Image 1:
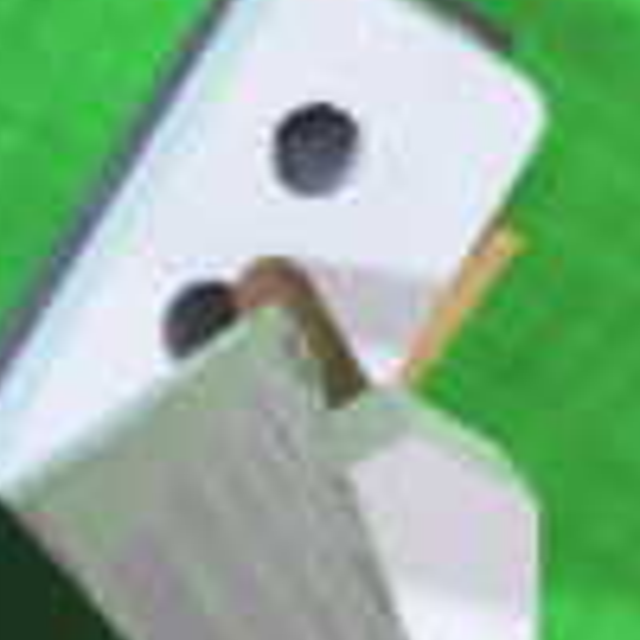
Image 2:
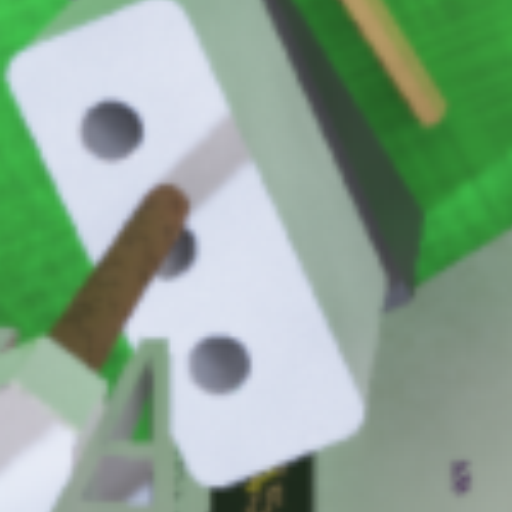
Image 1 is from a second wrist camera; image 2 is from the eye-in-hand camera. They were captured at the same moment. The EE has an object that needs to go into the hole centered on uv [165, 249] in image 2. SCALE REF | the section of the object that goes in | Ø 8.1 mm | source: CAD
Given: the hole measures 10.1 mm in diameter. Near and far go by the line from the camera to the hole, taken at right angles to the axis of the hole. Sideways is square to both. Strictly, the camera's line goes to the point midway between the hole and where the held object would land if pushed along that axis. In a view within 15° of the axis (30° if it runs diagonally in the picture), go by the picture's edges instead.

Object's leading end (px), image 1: (273, 295)
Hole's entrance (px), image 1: (211, 330)
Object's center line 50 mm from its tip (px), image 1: (370, 492)
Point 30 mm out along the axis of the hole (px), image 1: (218, 456)
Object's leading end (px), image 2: (164, 209)
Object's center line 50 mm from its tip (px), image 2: (48, 392)
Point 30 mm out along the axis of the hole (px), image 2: (104, 371)
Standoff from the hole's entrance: 1.5 mm
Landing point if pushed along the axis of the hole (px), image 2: (167, 204)
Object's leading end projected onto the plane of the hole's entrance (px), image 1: (272, 290)

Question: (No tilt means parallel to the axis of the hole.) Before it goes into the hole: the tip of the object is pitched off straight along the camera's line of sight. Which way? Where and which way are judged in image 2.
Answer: Away from the lens

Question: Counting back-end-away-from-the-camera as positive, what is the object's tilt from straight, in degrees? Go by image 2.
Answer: -4.8 degrees

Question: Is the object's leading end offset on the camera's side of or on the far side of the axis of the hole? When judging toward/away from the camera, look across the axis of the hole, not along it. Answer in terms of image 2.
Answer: Camera's side

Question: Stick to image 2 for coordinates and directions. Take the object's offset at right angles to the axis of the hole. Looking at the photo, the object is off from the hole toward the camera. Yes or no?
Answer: Yes

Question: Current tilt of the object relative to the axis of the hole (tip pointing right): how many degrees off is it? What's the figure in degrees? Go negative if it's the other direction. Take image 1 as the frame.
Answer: -4.8

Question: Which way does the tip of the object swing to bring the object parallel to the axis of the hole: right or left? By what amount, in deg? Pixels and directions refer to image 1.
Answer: Right, 4.8 deg
